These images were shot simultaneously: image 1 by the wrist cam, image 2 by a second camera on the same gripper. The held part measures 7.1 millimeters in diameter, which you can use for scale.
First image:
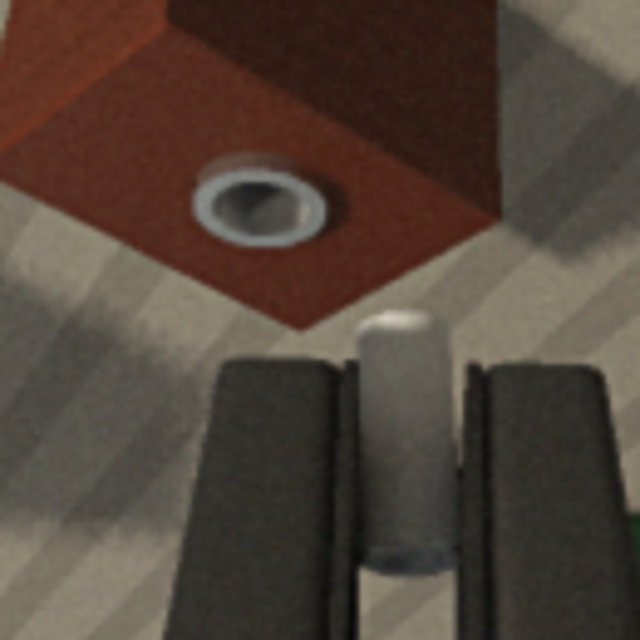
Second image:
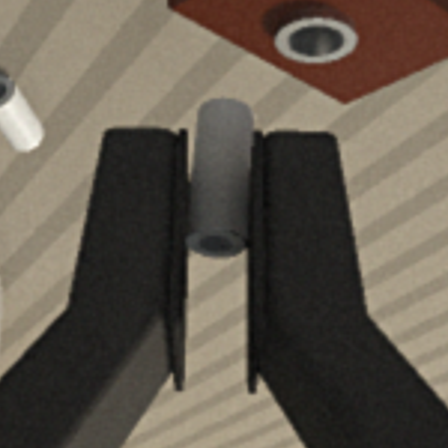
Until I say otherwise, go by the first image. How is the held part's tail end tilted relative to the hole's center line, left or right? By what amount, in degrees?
3° right
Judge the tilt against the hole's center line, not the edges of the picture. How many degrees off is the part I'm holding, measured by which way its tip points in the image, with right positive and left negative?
-3°
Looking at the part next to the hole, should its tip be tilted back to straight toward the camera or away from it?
Its tip should be tilted back away from the camera.
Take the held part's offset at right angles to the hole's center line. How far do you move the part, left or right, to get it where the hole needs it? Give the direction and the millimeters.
12 mm left
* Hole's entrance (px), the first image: [259, 209]
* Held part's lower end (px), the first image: [403, 333]
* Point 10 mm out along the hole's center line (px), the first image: [249, 318]
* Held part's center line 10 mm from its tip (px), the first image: [408, 460]
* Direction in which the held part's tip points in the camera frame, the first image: [-0.03, -0.80, 0.60]
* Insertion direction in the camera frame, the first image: [0.03, -0.74, 0.67]
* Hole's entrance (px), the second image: [315, 41]
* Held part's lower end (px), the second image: [226, 114]
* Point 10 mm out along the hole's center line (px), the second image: [319, 109]
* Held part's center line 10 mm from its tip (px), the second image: [220, 186]
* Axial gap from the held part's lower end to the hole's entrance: 11 mm
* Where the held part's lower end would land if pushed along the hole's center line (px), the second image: [227, 39]
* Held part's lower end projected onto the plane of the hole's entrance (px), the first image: [405, 212]
